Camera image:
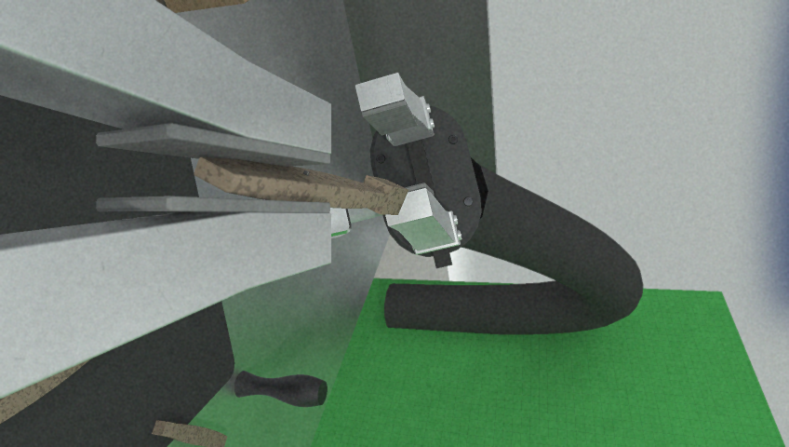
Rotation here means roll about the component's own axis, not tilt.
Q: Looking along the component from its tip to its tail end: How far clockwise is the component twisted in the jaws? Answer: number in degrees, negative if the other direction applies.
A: -24
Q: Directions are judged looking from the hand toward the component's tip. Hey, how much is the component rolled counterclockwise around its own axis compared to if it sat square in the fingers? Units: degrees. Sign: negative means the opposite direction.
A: -24
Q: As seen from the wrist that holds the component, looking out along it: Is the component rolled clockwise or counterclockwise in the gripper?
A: clockwise
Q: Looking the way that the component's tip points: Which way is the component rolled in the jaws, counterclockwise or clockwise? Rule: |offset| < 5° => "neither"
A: clockwise
